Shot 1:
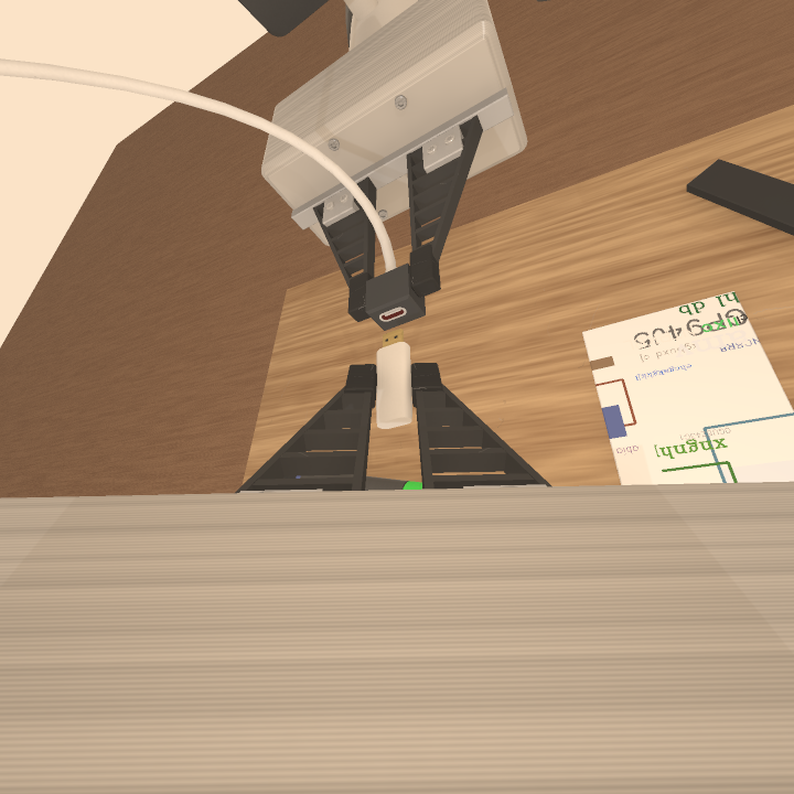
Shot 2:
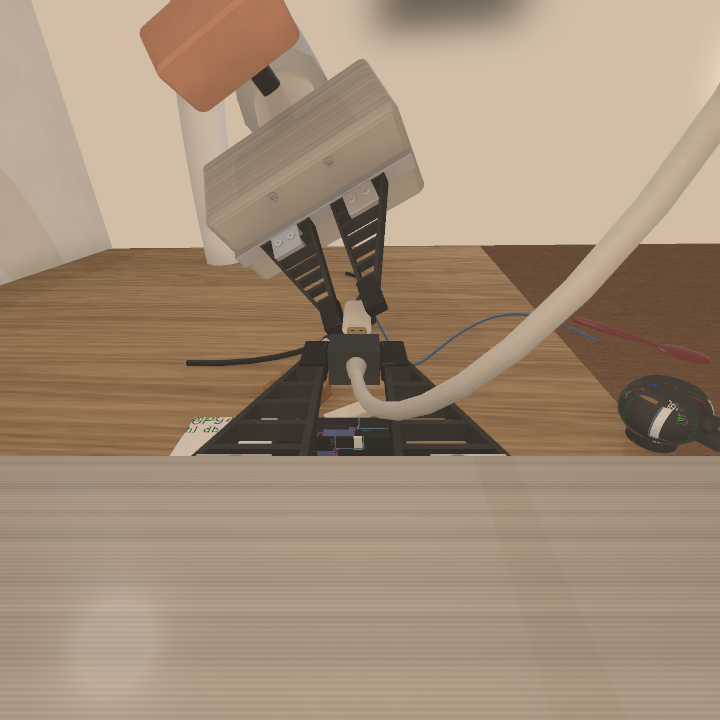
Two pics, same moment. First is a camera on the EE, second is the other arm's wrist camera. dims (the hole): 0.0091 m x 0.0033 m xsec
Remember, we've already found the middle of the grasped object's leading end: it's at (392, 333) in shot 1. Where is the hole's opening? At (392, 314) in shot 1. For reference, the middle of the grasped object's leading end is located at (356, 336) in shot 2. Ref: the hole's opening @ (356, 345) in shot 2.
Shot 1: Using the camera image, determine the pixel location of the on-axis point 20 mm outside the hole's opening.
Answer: (393, 360)
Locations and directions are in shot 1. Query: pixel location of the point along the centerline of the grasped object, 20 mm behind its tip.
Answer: (393, 381)
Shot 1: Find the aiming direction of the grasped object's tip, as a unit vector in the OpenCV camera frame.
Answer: [-0.02, -0.88, 0.48]
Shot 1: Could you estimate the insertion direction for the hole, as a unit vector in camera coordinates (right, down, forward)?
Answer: [-0.02, -0.88, 0.48]
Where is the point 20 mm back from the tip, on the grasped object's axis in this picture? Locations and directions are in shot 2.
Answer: (357, 317)
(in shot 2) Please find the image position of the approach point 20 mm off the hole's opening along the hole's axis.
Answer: (356, 325)
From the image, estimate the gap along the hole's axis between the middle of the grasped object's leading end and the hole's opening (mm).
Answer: 8
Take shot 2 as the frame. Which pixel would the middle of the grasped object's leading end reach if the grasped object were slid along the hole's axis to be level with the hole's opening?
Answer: (356, 345)
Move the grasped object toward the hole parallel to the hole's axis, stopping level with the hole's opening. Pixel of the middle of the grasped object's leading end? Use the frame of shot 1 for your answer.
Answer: (392, 314)
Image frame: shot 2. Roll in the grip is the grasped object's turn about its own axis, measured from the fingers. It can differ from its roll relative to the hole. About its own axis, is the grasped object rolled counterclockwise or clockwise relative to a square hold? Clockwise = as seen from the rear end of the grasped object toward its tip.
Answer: Counterclockwise
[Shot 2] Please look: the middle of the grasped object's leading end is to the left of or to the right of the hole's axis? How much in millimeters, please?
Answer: 0 mm
